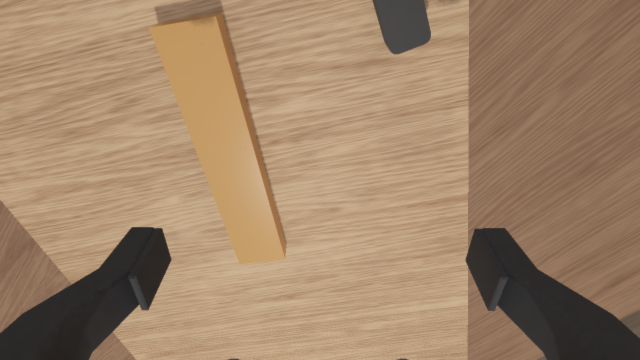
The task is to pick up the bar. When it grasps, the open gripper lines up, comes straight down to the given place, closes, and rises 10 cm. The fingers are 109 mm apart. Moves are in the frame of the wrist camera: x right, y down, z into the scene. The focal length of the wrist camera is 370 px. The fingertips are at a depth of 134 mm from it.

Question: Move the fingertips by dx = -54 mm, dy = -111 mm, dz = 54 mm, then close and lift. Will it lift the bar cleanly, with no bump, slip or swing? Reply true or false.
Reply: false
